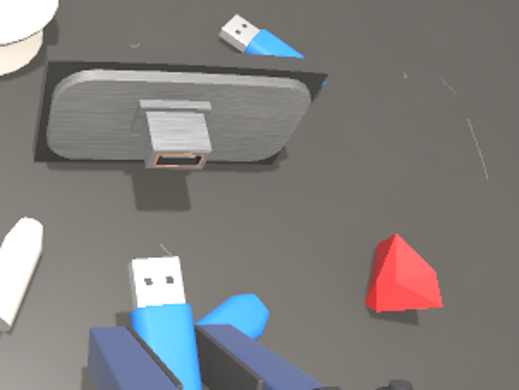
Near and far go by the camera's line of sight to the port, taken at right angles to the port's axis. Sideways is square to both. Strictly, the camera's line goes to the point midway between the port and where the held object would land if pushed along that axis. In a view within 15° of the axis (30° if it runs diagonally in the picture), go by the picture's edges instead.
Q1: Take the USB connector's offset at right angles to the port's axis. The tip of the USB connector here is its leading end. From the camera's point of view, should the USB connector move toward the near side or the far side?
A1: Toward the far side.
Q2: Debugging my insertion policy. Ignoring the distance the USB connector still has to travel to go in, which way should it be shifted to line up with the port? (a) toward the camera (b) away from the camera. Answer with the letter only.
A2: b
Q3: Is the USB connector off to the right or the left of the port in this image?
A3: The left
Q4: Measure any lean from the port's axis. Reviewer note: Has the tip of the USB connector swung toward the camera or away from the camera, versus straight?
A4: The tip has swung 9° toward the camera.
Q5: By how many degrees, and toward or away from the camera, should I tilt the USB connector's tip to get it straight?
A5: 9 degrees, away from the camera.
